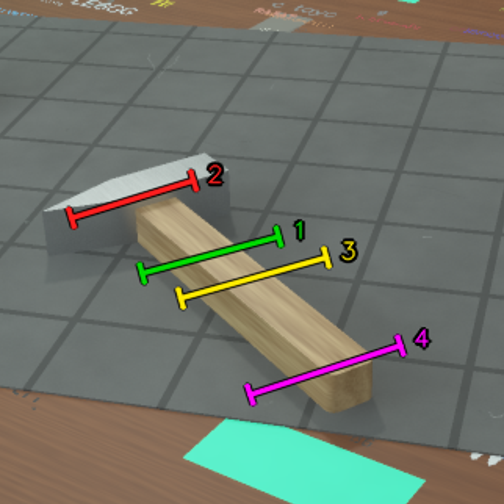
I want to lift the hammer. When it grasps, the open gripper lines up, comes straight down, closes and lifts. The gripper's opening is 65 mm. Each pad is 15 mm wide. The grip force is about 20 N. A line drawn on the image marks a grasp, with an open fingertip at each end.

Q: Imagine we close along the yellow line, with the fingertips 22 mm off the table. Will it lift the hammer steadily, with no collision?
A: No
